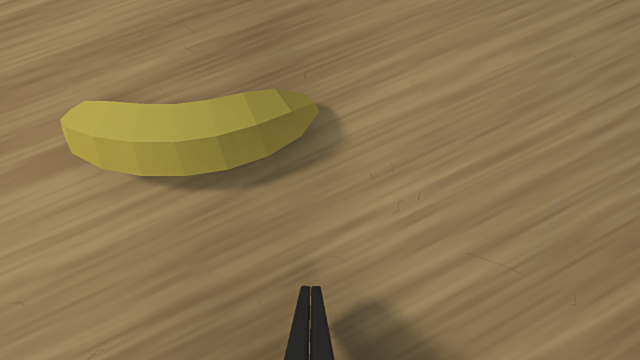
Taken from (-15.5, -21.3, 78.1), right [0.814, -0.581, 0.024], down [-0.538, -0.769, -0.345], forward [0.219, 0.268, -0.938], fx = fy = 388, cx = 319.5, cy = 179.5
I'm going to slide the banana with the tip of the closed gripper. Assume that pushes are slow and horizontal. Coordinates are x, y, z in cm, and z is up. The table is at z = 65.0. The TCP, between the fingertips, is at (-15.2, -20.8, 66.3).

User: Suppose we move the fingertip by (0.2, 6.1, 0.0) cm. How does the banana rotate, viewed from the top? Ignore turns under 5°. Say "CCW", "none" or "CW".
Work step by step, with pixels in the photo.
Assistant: The push goes from (310, 303) to (211, 143).
In the photo, it goes mostly up.
The center of mass is at (187, 132).
The push's line passes right of the center of mass.
Pushing up, right of the center of mass, turns it counterclockwise.
Answer: CCW
